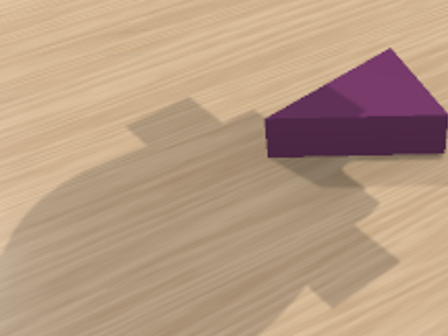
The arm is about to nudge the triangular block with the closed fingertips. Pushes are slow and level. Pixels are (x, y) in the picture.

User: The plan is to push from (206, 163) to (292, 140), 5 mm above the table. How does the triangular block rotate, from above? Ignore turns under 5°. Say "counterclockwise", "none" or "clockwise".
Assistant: none
